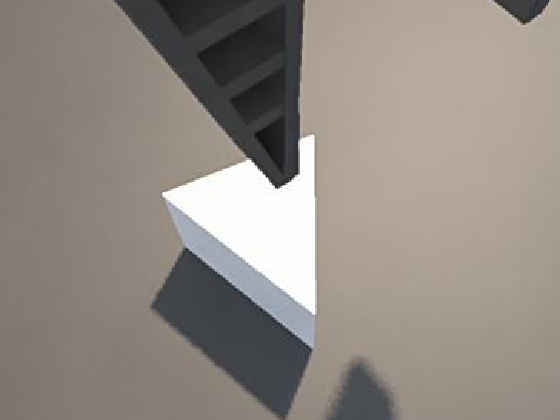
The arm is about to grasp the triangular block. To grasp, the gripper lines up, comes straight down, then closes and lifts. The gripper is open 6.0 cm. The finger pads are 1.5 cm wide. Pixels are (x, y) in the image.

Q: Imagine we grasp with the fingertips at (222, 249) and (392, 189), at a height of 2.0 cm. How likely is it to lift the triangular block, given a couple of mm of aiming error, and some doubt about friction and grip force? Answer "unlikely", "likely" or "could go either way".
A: unlikely
